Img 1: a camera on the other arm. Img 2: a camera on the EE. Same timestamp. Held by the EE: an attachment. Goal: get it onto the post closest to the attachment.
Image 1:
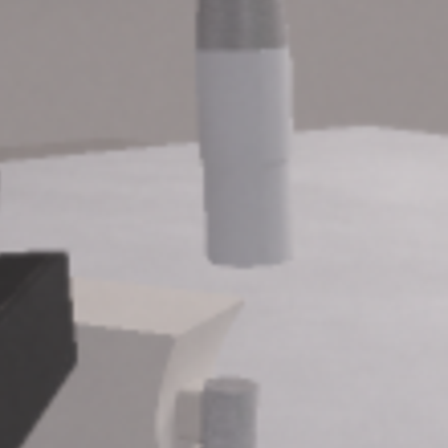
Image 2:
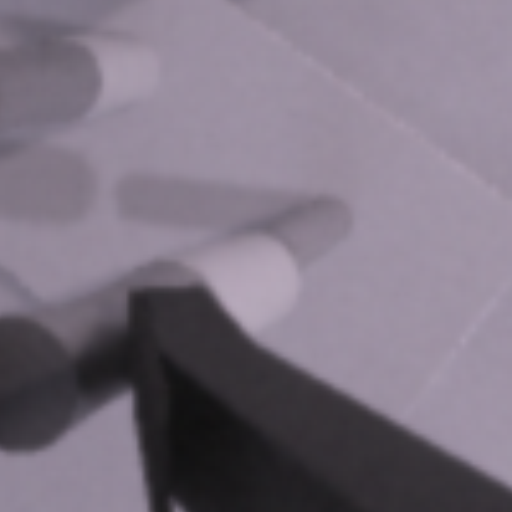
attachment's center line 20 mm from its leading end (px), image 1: (244, 113)

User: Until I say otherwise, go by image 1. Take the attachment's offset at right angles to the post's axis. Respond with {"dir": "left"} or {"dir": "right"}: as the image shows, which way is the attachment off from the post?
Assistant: {"dir": "right"}

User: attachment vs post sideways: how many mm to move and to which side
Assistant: 2.0 mm, left
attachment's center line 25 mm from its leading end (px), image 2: (180, 312)
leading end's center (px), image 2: (252, 280)
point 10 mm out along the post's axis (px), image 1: (233, 313)
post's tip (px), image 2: (268, 258)

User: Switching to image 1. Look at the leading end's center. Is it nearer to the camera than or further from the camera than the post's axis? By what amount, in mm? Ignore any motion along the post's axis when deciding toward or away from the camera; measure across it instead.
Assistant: 0.9 mm further

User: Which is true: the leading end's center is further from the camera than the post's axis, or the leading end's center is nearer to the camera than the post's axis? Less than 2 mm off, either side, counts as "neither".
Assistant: neither

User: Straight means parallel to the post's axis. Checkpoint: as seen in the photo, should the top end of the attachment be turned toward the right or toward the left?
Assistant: right

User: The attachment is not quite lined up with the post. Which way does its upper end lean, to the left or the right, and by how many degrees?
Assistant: To the left, 4°
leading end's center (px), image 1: (250, 259)
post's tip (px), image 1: (230, 384)
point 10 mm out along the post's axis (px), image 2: (250, 270)
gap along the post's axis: 17.5 mm
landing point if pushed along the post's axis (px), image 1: (245, 383)
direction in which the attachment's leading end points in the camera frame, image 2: [0.42, -0.13, 0.90]
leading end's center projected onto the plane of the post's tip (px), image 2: (285, 259)

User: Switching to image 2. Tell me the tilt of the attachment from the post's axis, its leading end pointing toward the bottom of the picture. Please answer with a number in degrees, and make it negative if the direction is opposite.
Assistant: +1
